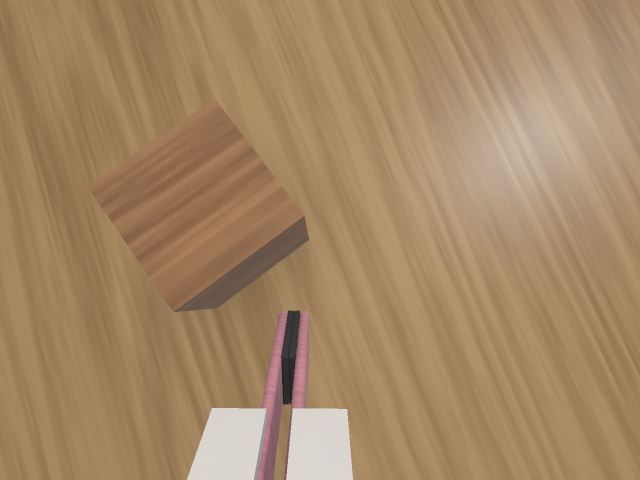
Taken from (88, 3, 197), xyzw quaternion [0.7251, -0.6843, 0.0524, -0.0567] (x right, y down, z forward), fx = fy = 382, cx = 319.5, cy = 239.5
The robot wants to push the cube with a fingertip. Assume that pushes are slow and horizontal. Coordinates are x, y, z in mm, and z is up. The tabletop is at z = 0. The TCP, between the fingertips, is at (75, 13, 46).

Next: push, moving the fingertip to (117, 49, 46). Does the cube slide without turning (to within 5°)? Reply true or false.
true
